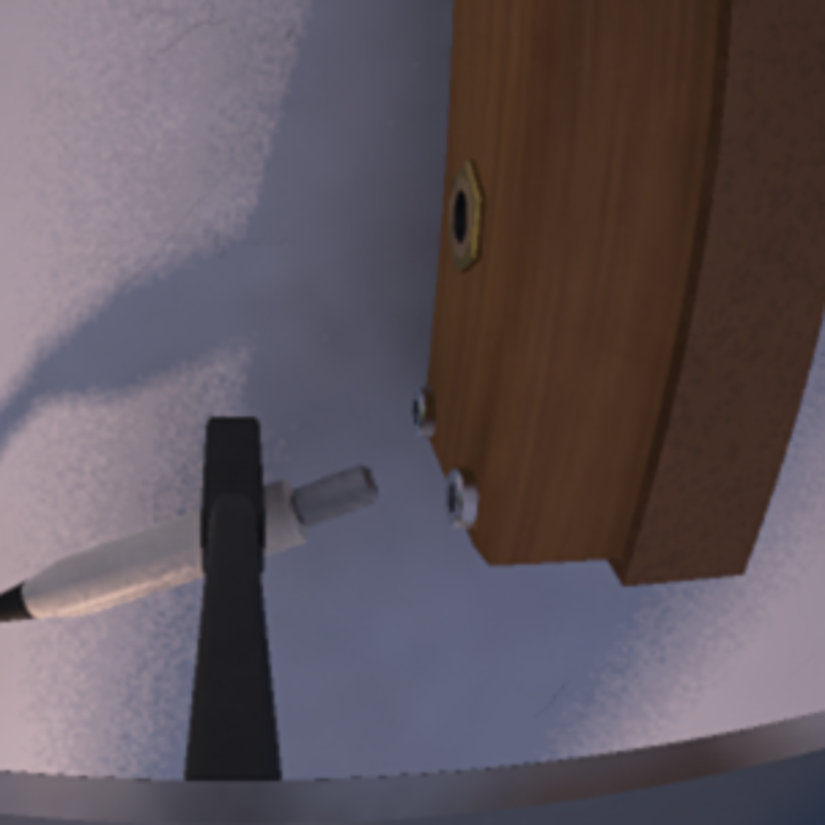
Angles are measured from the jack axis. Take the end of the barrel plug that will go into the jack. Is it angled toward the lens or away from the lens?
Toward the lens
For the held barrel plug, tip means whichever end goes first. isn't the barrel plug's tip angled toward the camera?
yes
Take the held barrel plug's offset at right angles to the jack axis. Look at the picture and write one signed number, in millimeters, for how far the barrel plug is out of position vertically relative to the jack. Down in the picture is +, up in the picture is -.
+32 mm
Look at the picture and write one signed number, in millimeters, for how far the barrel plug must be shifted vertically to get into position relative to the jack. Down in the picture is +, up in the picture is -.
-32 mm
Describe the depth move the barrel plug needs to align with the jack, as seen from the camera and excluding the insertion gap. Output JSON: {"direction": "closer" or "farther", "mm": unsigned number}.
{"direction": "closer", "mm": 17}
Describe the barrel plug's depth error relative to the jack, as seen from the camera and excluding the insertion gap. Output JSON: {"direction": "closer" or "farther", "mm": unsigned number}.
{"direction": "farther", "mm": 17}
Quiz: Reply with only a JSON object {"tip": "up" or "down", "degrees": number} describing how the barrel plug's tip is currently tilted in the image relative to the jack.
{"tip": "up", "degrees": 22}
